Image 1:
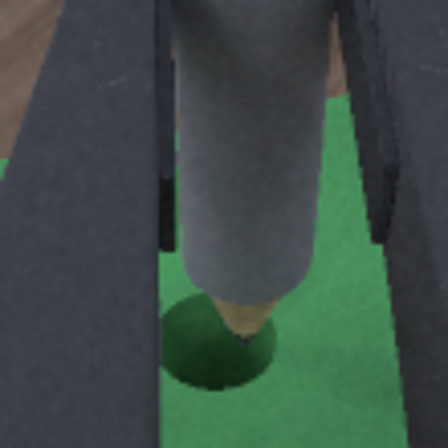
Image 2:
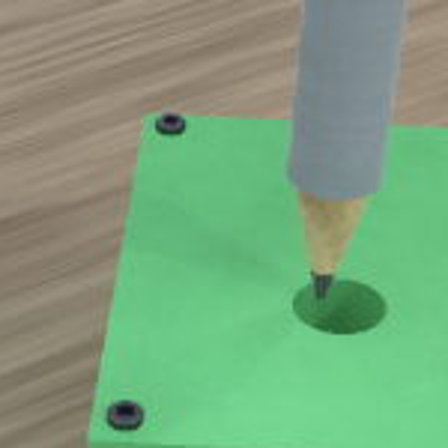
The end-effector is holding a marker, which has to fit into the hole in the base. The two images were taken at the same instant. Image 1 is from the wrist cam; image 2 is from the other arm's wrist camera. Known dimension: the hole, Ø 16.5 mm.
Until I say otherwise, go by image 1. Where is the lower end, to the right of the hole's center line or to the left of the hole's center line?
right
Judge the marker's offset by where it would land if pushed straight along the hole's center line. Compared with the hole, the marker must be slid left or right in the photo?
Left
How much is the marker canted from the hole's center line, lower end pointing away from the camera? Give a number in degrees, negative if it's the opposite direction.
2.6
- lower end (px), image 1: [244, 341]
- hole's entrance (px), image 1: [215, 340]
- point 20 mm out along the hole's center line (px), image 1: [218, 258]
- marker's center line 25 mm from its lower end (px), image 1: [247, 244]
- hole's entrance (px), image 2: [339, 306]
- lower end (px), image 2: [320, 296]
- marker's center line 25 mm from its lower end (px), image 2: [335, 166]
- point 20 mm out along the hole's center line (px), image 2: [349, 206]
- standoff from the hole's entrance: 0.7 mm
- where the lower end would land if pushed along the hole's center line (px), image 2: [319, 299]
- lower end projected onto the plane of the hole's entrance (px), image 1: [244, 343]
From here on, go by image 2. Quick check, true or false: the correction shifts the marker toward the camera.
True
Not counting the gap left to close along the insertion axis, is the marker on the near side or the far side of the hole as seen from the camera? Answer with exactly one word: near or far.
far
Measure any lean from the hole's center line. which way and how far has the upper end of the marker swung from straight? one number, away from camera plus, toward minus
+2.3°
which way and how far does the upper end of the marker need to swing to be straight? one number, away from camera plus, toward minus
-2.3°
